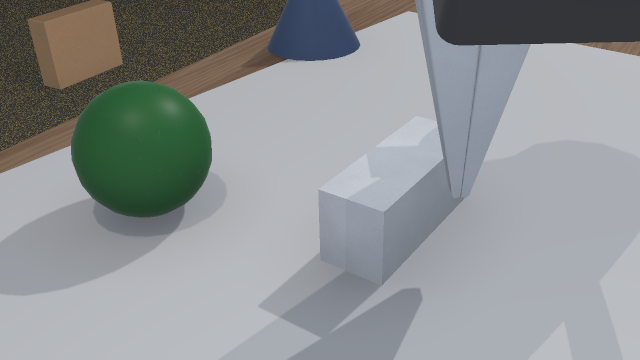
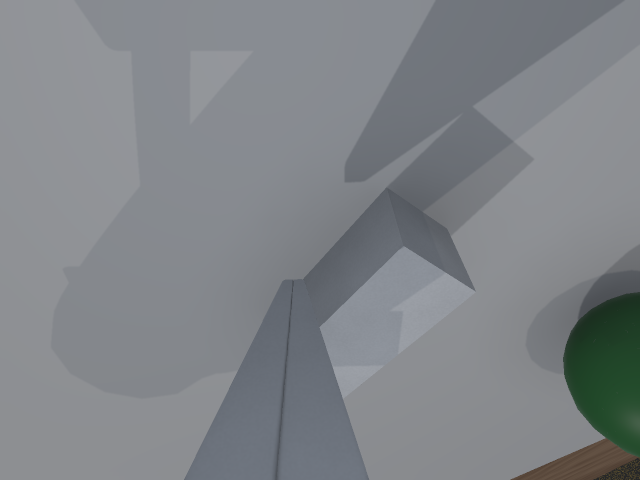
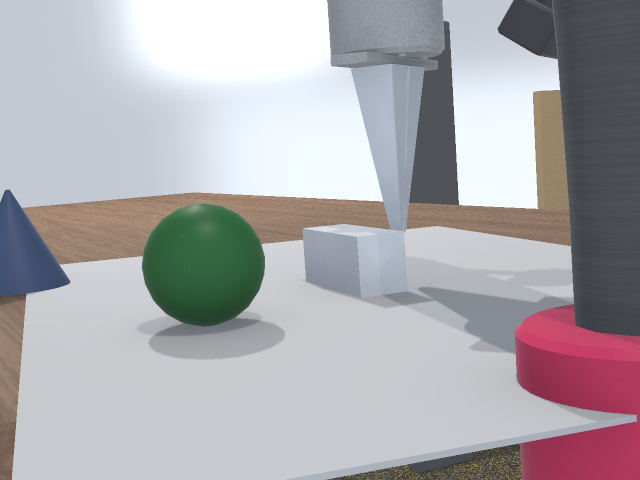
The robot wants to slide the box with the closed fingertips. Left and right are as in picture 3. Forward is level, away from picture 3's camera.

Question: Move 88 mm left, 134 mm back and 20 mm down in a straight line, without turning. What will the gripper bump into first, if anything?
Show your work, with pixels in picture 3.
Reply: Path of the gripper's tip: [398, 233] to [244, 314]
Height above the table: 31 mm to 11 mm
After 12 mm, a finger hits the box at [380, 228].
Answer: The box
